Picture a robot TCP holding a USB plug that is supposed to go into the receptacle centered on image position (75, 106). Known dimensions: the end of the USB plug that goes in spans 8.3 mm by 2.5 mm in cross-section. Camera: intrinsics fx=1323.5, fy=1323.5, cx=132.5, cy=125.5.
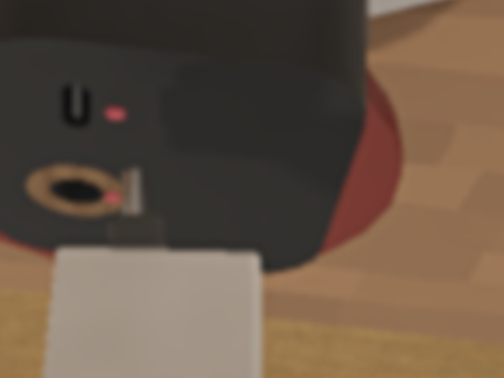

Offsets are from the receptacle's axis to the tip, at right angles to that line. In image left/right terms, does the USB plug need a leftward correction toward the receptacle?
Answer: Yes

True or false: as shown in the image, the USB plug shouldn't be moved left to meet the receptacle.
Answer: False

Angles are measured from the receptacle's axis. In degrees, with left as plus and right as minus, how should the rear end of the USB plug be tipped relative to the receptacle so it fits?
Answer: +9°

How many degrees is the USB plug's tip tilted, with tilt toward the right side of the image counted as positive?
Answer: -9°

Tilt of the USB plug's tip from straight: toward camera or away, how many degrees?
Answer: Away, 6°

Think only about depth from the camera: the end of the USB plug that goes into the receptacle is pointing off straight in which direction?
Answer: Away from the camera
